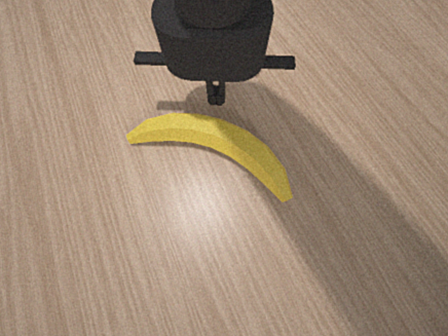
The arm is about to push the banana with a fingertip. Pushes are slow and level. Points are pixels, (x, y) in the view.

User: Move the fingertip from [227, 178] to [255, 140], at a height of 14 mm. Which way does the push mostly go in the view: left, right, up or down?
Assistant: up

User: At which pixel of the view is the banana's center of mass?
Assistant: [214, 140]

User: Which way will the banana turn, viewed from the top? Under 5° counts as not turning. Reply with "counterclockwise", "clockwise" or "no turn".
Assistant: counterclockwise
